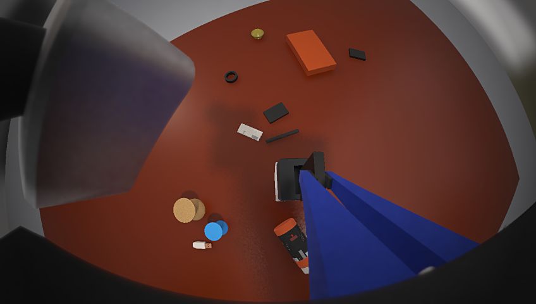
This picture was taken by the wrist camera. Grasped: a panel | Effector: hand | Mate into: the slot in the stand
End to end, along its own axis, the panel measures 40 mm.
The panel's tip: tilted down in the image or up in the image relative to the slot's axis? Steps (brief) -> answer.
Tip at [304, 185]
30 mm back along its center line: [315, 175]
If it were straight, that would be at [314, 181]
The difference has a component of 6.6 px up in the image
At about 1.52 px/mm, that's 6.6 / 1.52 = 4.3 mm
Its tail end leans asin(4.3 / 30) = 8° that way, so its tip points down in the image
Answer: Down
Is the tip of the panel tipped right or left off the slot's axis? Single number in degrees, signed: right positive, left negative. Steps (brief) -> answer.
Tip at [304, 185]
30 mm back along its center line: [315, 175]
If it were straight, that would be at [314, 181]
The difference has a component of 1.1 px right
At about 1.45 px/mm, that's 1.1 / 1.45 = 0.8 mm
Its tail end leans asin(0.8 / 30) = 2° that way, so its tip points left
Answer: -2
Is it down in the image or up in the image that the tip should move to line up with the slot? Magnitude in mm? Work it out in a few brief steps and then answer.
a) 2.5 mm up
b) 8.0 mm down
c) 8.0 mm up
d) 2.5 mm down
Tip at [304, 185], slot at [299, 179]
Gap along the axis ≈ 30.6 mm
Pushed straight in, it lands at [296, 188]
Its miss has a component of 8.3 px down in the image
Scale that way ≈ 1.04 px/mm
Offset = 8.3 / 1.04 = 8.0 mm
Answer: c
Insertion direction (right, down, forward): [-0.05, 0.24, 0.97]
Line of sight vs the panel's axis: 19°
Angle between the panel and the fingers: 33°
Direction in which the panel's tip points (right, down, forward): [-0.07, 0.38, 0.92]
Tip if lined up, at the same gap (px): [306, 175]
